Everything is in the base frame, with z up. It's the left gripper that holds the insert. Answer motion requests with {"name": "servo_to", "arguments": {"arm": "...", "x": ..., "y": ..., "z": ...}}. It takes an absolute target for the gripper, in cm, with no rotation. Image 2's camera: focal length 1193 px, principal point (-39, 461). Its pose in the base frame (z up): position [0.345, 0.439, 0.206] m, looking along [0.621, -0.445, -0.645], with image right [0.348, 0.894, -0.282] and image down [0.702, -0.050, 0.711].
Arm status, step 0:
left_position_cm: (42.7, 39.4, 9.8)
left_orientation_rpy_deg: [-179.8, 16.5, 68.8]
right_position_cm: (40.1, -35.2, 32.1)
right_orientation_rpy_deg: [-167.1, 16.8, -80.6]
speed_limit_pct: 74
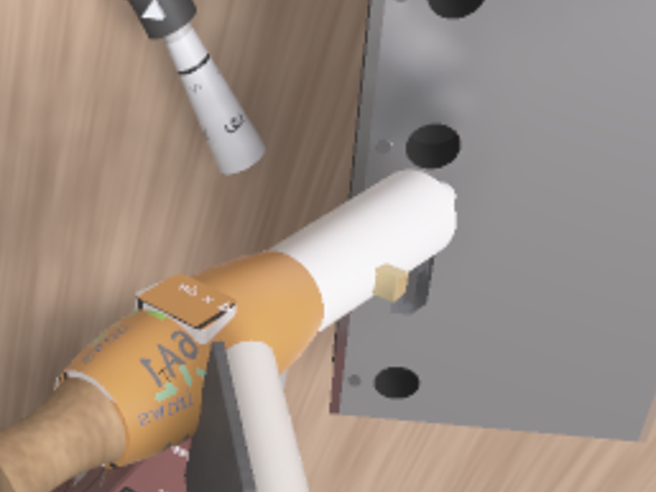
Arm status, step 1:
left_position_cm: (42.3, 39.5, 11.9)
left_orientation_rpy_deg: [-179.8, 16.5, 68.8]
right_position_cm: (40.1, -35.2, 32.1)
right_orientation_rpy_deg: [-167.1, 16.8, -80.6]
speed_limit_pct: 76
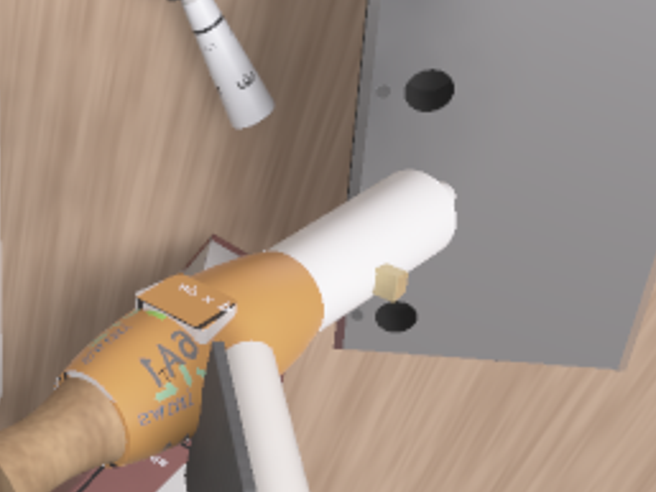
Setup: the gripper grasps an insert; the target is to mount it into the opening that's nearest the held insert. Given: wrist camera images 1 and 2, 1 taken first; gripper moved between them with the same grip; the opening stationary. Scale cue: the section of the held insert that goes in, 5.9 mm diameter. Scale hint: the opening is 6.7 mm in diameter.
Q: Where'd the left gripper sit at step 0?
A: (42.7, 39.4, 9.8)
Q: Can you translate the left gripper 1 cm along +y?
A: {"name": "servo_to", "arguments": {"arm": "left", "x": 42.3, "y": 40.5, "z": 11.9}}
